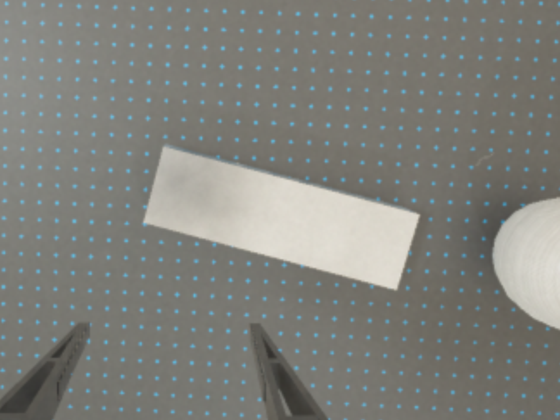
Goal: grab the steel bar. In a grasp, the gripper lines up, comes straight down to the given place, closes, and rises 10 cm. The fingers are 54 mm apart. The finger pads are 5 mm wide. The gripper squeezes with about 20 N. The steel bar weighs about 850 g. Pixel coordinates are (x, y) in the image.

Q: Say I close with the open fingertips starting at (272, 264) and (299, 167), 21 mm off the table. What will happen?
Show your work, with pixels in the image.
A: Way in: clear.
Between the pads: nothing. They close 2 mm short of it.
Answer: The fingers miss it, and close on air.
